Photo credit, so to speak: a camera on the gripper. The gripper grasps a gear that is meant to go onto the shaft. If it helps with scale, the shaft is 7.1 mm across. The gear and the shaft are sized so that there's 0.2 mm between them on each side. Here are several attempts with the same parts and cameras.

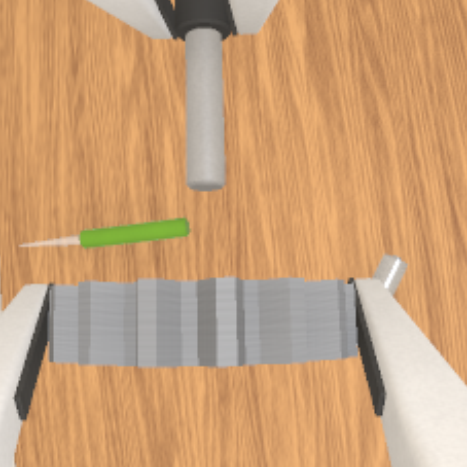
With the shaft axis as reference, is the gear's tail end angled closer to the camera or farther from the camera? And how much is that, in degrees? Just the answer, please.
0°
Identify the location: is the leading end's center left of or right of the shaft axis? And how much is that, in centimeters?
left, 0.12 cm
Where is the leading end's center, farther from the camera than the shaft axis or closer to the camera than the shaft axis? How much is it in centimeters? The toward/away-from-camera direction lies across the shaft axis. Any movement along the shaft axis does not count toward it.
closer, 0.77 cm

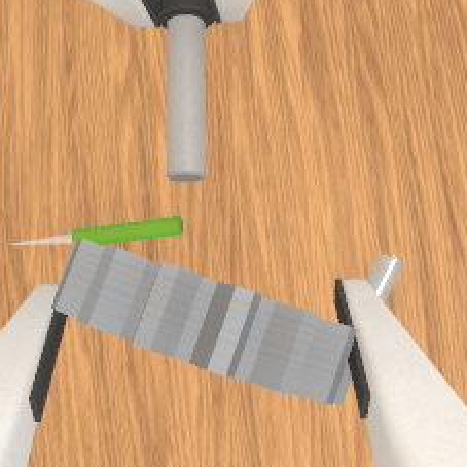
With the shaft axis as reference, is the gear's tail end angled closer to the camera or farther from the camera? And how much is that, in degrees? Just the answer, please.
farther, 1°
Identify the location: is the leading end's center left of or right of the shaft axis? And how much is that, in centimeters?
right, 0.51 cm
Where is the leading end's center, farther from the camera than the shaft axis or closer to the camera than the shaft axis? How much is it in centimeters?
closer, 0.32 cm

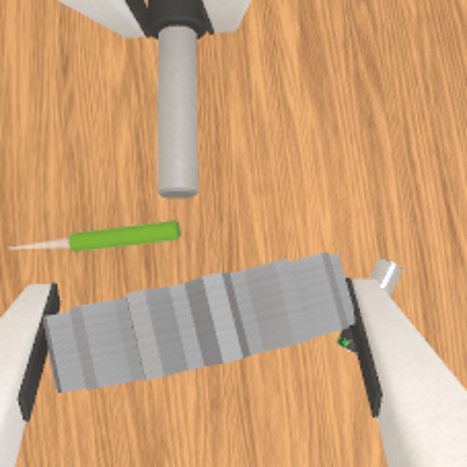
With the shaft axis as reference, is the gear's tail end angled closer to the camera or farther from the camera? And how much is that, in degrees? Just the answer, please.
0°
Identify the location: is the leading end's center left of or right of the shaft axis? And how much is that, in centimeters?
right, 0.20 cm
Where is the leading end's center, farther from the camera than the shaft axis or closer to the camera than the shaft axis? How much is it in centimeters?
closer, 0.07 cm

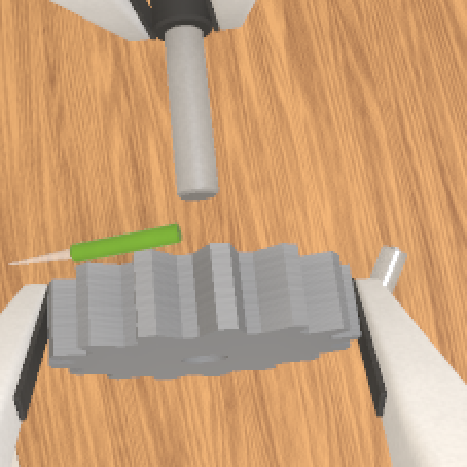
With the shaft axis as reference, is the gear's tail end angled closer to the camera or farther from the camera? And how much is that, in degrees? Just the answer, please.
closer, 9°
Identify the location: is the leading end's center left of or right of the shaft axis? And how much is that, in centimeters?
left, 0.14 cm
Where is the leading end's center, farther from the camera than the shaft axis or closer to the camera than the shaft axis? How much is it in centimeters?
farther, 0.12 cm

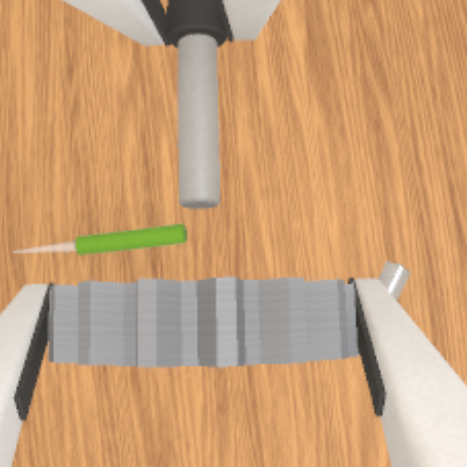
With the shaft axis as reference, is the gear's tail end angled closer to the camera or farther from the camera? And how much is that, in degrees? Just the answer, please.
0°
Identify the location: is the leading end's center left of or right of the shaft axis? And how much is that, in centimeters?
0.00 cm
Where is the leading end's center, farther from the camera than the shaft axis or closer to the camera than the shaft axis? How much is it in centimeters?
0.00 cm

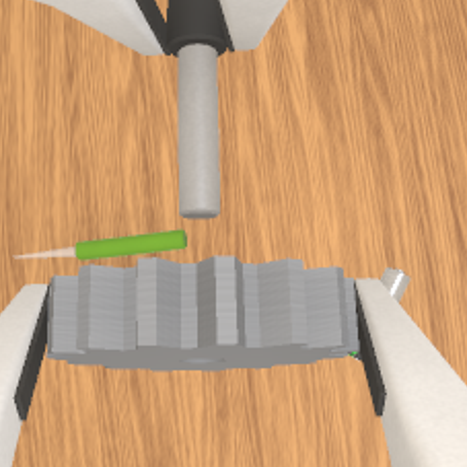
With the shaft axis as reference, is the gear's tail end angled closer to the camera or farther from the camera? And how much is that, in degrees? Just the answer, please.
closer, 6°
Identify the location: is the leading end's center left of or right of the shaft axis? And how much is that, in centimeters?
0.00 cm
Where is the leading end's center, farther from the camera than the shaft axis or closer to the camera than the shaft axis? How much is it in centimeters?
closer, 0.02 cm
